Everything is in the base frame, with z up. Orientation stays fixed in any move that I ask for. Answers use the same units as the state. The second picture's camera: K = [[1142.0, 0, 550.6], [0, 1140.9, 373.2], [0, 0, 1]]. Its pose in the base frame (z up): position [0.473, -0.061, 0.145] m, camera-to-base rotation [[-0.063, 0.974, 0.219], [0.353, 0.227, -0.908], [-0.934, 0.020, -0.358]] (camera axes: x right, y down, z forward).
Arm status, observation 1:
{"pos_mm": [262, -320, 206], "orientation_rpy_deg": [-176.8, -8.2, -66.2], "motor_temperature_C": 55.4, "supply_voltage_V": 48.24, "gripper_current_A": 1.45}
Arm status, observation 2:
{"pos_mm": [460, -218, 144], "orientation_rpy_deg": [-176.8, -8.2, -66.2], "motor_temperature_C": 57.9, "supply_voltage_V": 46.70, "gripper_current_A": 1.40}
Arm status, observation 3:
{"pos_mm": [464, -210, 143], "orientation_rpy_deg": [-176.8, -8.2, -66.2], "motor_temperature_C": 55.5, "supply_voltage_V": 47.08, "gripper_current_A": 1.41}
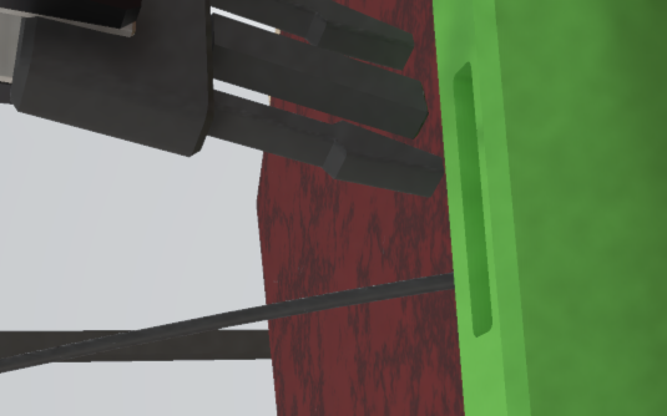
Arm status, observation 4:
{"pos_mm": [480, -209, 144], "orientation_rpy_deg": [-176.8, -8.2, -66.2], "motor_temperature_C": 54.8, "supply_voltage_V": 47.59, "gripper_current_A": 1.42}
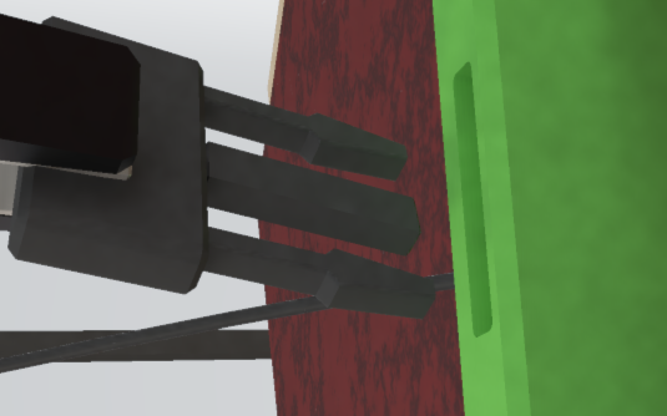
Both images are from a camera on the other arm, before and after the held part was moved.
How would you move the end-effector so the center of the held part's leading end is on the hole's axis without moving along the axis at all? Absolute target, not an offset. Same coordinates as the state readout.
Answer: [475, -198, 142]

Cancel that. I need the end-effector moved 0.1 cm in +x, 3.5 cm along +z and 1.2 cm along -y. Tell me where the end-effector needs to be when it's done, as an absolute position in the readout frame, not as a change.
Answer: [481, -221, 179]

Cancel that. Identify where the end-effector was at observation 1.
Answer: [262, -320, 206]

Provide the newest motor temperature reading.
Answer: 54.8 C
